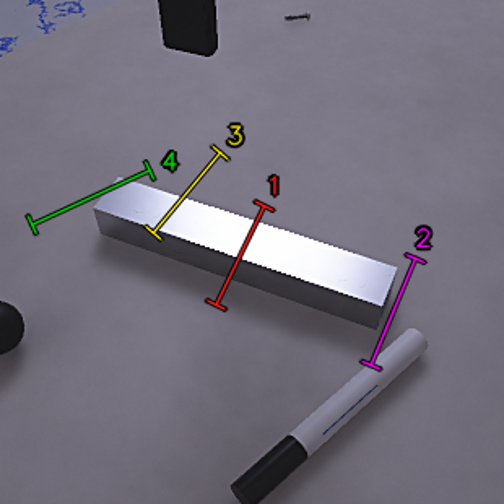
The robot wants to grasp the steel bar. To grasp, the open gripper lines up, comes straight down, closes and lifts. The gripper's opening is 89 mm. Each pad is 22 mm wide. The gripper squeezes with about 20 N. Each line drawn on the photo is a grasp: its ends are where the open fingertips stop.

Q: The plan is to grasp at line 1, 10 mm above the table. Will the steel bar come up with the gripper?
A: Yes
